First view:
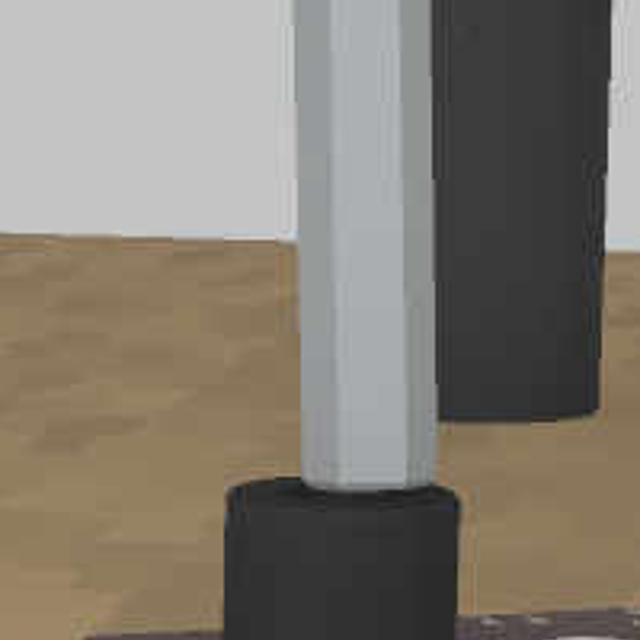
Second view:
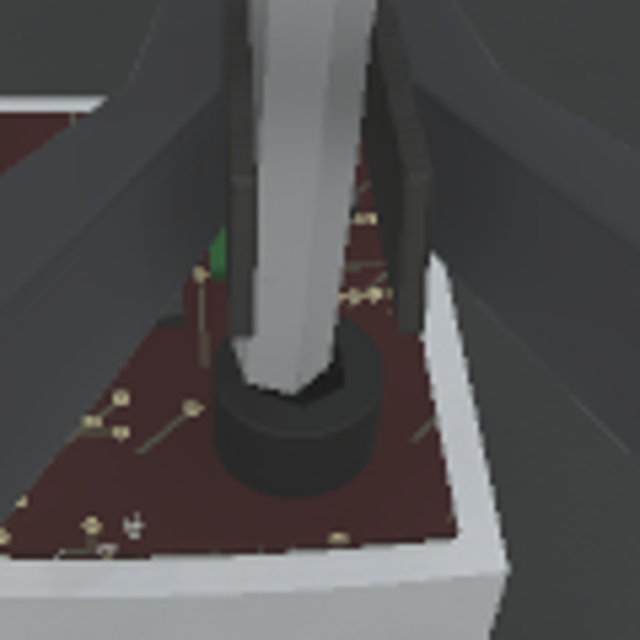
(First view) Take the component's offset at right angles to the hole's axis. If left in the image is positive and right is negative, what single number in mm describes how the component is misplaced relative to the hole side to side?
-2 mm
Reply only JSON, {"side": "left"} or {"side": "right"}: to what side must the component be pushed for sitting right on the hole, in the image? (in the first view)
{"side": "left"}
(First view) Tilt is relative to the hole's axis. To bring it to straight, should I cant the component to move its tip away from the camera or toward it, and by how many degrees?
Tip away from the camera, 5°
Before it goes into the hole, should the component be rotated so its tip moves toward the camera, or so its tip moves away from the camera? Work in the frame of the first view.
It should be rotated so its tip moves away from the camera.
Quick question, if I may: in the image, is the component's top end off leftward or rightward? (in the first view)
It is off 3° leftward.
